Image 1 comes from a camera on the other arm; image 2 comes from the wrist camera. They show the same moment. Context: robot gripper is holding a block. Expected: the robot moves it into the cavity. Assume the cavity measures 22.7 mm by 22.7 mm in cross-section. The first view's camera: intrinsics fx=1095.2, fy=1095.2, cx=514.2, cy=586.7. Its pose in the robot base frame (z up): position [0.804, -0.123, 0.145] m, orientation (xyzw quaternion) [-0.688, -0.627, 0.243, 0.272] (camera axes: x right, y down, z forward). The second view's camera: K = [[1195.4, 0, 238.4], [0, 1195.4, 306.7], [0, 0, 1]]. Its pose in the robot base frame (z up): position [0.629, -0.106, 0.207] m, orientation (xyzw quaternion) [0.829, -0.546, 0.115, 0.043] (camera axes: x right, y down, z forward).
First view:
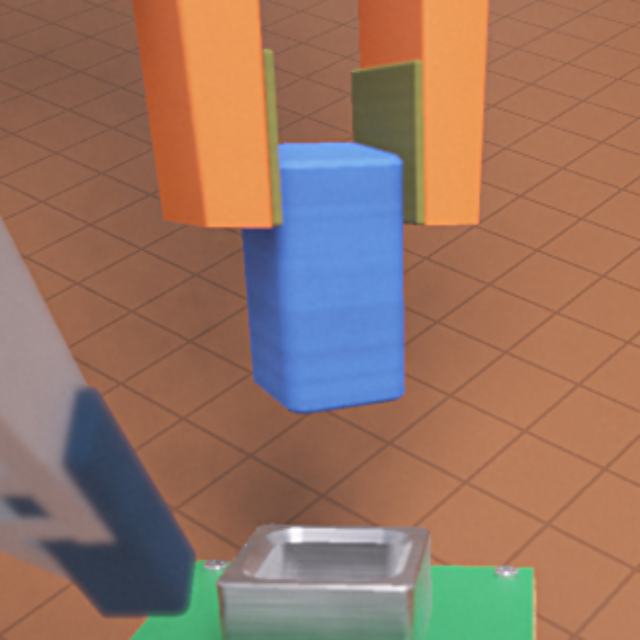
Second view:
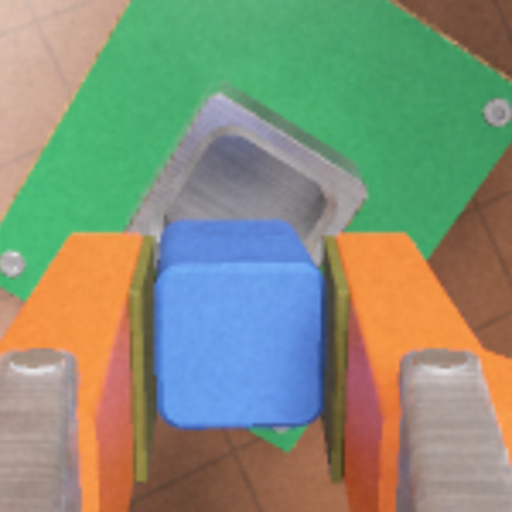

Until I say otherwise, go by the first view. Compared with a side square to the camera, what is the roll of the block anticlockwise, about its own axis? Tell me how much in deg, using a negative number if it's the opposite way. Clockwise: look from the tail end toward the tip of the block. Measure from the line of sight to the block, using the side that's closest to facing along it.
22
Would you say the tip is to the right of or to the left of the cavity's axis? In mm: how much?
right, 0.9 mm
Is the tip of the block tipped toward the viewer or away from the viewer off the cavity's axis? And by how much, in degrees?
away, 7°
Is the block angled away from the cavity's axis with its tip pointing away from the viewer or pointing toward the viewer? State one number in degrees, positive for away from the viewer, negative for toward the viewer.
7
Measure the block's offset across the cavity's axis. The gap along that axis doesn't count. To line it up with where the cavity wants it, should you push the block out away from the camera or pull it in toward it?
Pull in
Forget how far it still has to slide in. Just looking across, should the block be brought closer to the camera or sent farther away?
closer
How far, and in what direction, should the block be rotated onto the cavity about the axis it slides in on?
32 degrees clockwise
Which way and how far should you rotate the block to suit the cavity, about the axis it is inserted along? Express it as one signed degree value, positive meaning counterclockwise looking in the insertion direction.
-32°
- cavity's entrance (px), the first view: (330, 552)
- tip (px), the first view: (328, 390)
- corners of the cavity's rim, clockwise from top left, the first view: (278, 530), (404, 533), (389, 577), (247, 574)
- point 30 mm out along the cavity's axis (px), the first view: (322, 374)
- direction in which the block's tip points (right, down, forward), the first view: [-0.04, 0.88, 0.47]
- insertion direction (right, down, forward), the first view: [-0.02, 0.93, 0.36]
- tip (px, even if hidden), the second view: (228, 286)
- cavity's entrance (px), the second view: (243, 218)
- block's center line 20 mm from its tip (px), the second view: (235, 317)
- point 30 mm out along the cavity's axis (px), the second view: (244, 272)
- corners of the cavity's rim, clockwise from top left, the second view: (222, 125), (337, 197), (263, 305), (151, 238)
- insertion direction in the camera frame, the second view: [0.00, -0.33, 0.94]
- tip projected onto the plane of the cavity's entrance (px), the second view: (230, 236)
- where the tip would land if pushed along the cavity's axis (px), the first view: (335, 545)
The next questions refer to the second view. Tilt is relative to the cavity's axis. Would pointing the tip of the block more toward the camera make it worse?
No
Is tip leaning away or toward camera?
away
